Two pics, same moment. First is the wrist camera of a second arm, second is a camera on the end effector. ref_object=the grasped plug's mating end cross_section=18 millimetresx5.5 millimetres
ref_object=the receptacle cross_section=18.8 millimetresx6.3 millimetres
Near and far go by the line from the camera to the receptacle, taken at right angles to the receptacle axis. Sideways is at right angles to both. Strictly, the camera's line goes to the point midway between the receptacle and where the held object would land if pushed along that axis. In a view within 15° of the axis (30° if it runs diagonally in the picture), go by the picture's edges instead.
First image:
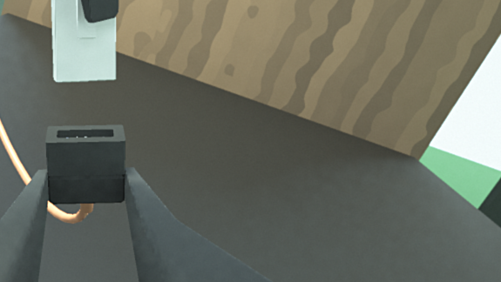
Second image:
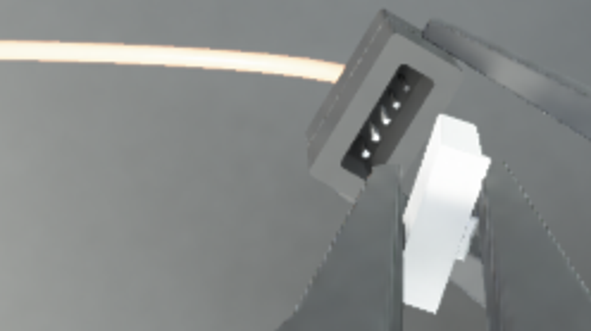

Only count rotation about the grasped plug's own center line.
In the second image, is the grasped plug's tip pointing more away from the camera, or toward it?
Away

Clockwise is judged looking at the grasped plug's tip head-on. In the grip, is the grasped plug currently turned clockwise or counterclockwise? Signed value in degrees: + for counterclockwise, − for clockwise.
21

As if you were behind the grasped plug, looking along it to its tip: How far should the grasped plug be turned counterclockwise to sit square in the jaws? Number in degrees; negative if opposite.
21
